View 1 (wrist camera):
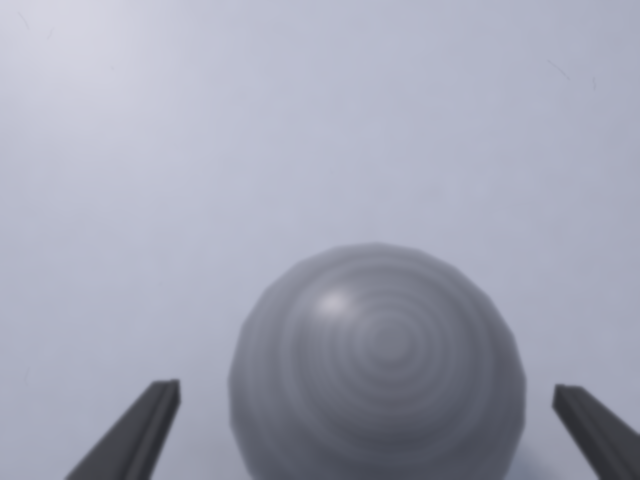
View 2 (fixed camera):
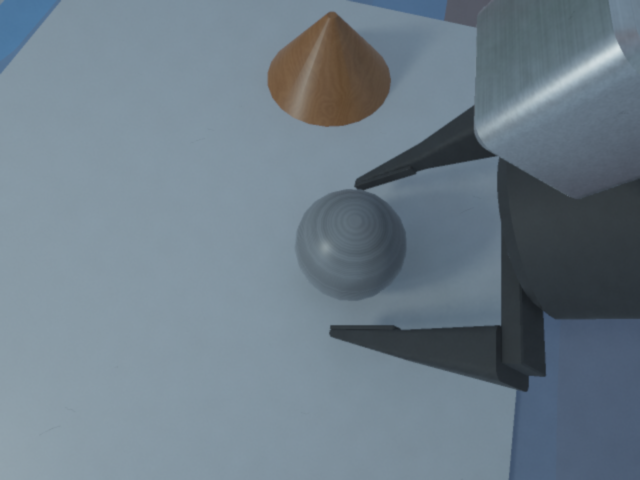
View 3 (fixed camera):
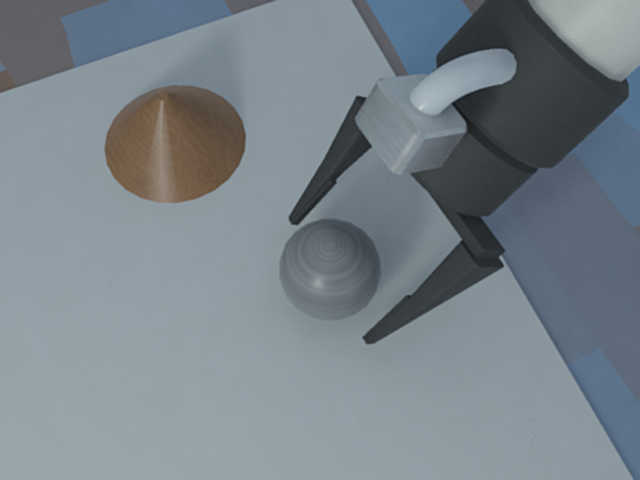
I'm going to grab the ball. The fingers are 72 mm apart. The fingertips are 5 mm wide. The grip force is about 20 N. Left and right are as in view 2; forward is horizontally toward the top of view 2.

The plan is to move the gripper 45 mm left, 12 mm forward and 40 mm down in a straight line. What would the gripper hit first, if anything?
The table
